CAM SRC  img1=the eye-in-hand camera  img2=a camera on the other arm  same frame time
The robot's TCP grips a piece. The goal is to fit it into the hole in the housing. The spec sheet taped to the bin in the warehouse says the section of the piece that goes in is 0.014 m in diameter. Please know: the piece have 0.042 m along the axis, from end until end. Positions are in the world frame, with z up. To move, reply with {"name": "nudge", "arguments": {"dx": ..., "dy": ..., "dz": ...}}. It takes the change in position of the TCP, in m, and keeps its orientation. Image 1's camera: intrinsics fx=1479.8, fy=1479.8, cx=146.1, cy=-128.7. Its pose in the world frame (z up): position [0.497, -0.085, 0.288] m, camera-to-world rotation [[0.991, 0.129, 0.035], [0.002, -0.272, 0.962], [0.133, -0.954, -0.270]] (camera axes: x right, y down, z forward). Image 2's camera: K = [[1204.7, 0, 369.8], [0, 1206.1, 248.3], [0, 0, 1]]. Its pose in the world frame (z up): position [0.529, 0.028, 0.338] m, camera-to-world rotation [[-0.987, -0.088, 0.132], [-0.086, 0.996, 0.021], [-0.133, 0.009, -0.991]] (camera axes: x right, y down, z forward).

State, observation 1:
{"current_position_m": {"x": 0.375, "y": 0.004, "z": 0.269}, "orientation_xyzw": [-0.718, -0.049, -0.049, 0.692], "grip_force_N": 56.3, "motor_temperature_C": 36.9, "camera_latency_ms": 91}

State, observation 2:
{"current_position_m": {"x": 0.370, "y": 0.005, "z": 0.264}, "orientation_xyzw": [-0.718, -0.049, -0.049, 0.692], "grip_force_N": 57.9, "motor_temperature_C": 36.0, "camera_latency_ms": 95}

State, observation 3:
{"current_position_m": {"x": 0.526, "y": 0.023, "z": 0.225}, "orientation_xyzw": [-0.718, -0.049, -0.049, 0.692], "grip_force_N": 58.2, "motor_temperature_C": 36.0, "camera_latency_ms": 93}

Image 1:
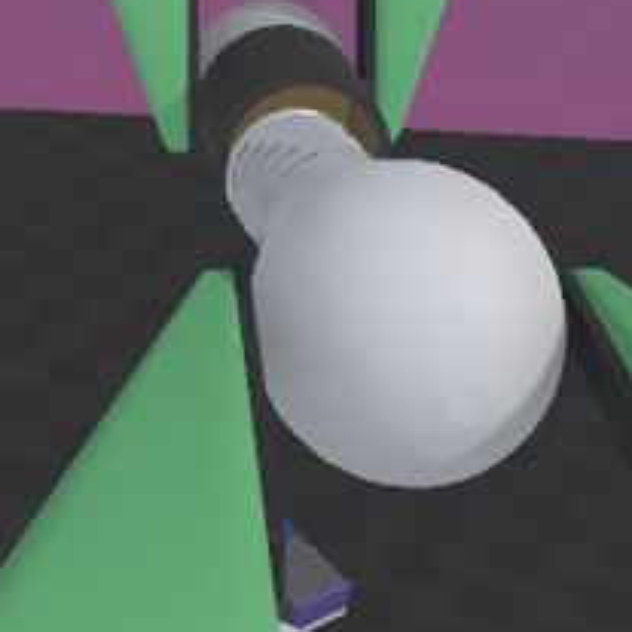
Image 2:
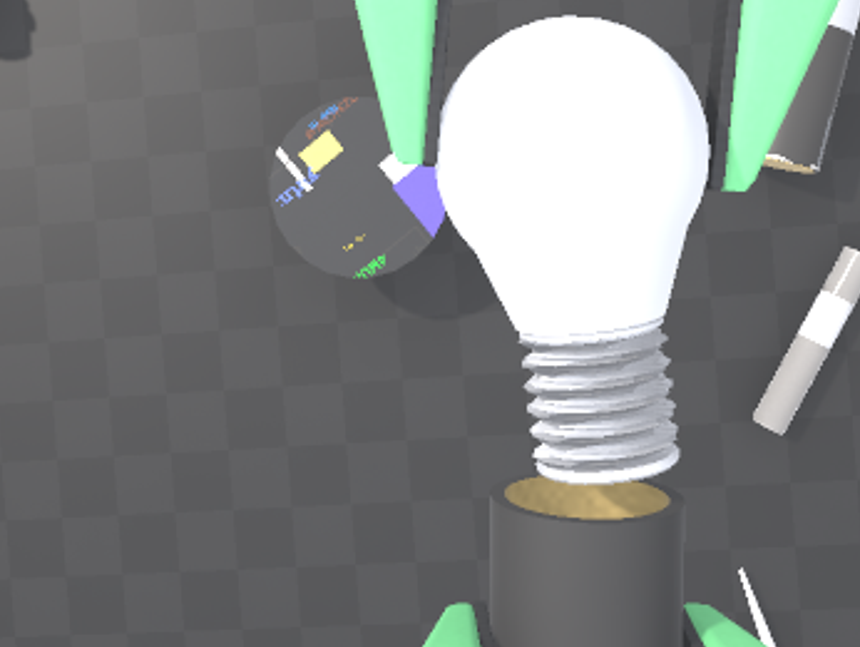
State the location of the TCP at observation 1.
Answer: {"x": 0.375, "y": 0.004, "z": 0.269}
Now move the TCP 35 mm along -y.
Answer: {"name": "nudge", "arguments": {"dx": 0.000, "dy": -0.035, "dz": 0.000}}
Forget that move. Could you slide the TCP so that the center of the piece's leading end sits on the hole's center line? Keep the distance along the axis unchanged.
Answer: {"name": "nudge", "arguments": {"dx": 0.002, "dy": 0.000, "dz": 0.000}}
